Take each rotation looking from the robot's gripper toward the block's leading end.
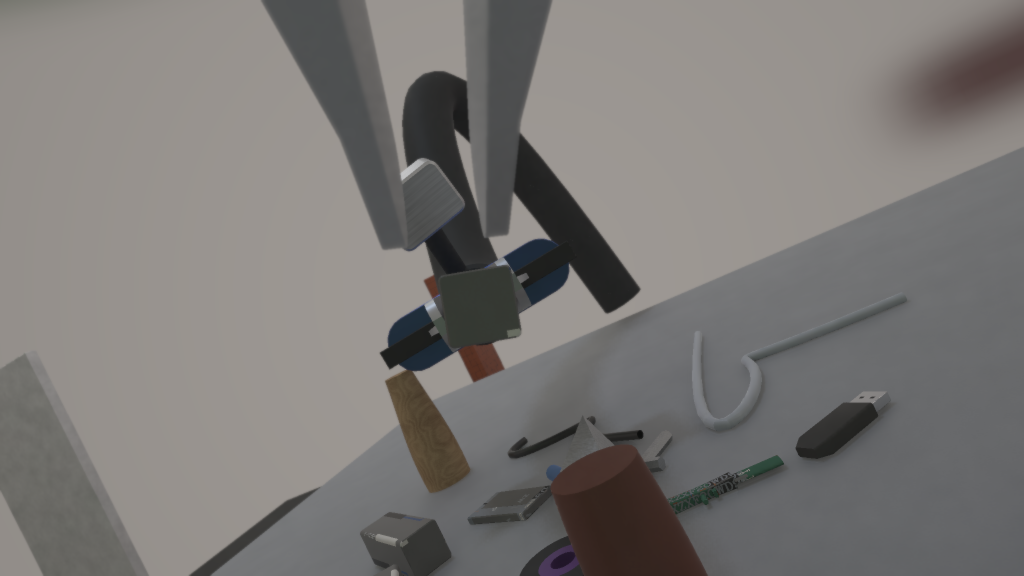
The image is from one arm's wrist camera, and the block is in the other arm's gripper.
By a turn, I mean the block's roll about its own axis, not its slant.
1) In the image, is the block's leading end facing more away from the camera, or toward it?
Toward
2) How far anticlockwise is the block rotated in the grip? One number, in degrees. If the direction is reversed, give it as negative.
21
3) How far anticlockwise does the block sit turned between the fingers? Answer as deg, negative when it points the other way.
21
